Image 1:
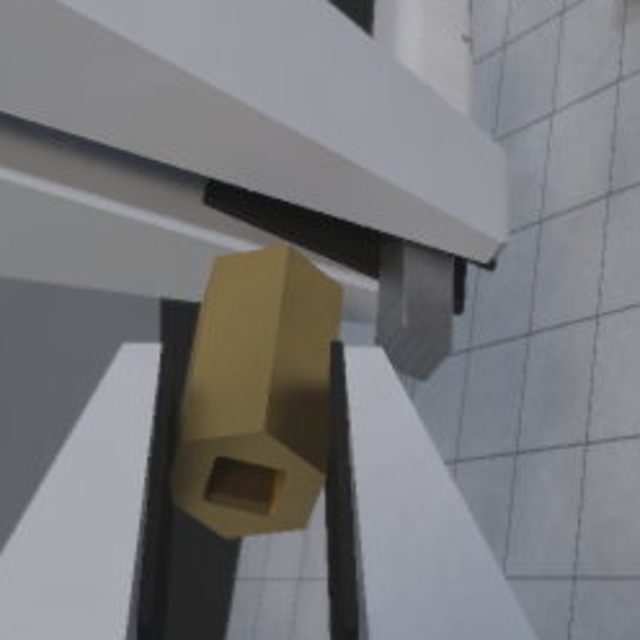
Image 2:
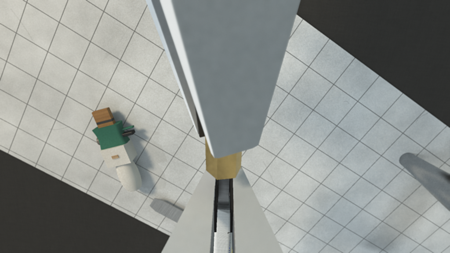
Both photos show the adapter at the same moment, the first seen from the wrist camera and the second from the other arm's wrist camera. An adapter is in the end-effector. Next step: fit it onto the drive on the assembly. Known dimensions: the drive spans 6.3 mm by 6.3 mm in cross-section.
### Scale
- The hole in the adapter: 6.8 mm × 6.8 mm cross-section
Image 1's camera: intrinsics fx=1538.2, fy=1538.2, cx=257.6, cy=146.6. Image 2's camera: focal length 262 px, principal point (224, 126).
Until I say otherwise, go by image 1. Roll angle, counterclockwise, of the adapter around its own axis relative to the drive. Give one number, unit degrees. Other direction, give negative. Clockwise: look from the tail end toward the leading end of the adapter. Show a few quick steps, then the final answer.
Across its leading end, its midline runs from (208, 281) to (333, 312)
Matched to the drive, that would run from (212, 271) to (328, 322)
So it's rolled about 13° counterclockwise
Answer: 13
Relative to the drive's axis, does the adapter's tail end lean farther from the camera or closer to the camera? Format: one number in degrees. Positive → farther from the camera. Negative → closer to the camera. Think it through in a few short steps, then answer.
If it were straight, the adapter would be seen about 43° from end-on
It's seen about 43° from end-on
Its tail end leans 43 - 43 = 0°
Answer: 0
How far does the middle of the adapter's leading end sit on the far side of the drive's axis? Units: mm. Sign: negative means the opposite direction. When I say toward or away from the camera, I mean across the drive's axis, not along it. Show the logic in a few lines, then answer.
Image 1: leading end at (271, 296), drive at (413, 354)
Image 2: leading end at (223, 169), drive at (225, 147)
Let g be the gap along the axis, d the offset away from image 1's camera, and s the offset to the right in image 1
s ≈ -15.5 mm
In image 1 it looks -5.4 mm out along the axis: 0.71 g + 0.71 d + 0.05 s = -5.4
In image 2 it looks -0.4 mm across the axis (right is positive): 0.93 d - 0.38 s = -0.4
Solving: g = 0.2 mm, d = -6.8 mm
Answer: -6.8
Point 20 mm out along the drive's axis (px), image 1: (409, 501)
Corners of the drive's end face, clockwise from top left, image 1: (402, 324), (454, 347), (424, 383), (373, 360)
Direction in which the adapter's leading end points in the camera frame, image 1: [0.10, -0.60, 0.79]
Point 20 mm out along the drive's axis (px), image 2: (225, 111)
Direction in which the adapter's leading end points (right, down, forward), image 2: [-0.02, 0.86, 0.51]
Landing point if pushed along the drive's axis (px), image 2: (223, 169)
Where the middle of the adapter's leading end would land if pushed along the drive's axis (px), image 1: (271, 295)
